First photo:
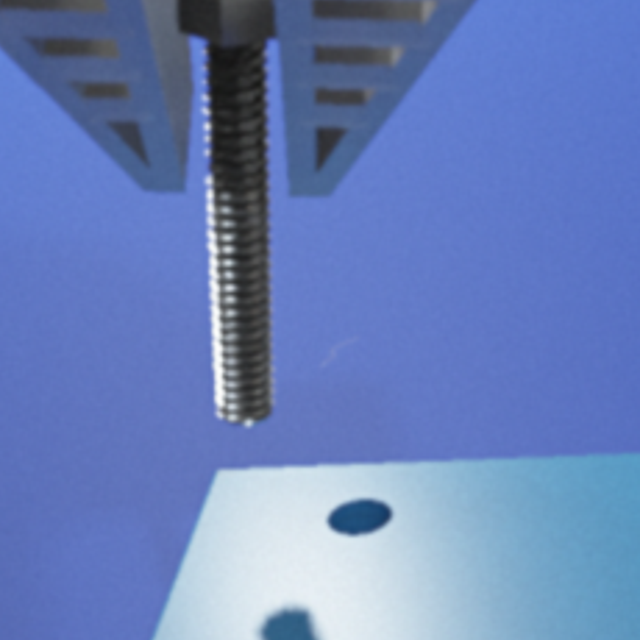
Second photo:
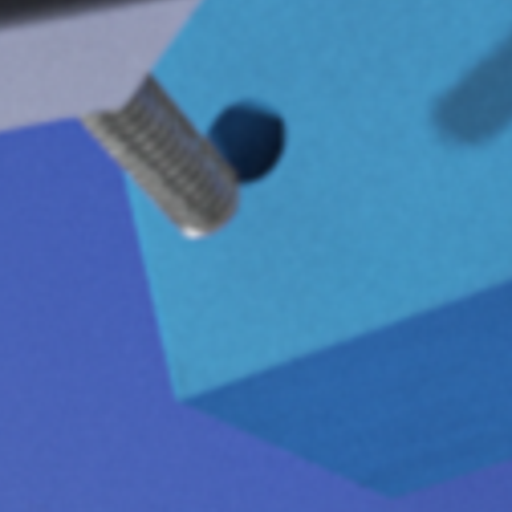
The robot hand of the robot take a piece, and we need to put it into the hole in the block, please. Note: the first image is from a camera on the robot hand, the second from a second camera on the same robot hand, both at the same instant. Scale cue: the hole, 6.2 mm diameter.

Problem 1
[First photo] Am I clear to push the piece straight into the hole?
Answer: Not yet. Tilt the piece's back end 8 degrees to the left and 6 degrees away from the viewer, pivoting on its tip. Shift the piece 8.4 mm to the right and 1.6 mm toward the viewer. Then slide it straight in.
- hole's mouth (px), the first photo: (359, 517)
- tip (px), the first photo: (246, 411)
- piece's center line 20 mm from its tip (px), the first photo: (240, 202)
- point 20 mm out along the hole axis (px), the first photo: (328, 320)
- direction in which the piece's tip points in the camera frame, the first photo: [-0.03, 0.76, 0.65]
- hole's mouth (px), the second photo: (245, 141)
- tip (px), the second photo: (207, 203)
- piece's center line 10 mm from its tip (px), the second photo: (142, 127)
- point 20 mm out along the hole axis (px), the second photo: (114, 41)
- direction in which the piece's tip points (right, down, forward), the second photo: [0.40, 0.27, 0.87]
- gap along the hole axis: 11.9 mm
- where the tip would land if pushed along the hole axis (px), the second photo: (279, 252)
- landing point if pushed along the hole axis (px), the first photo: (268, 523)
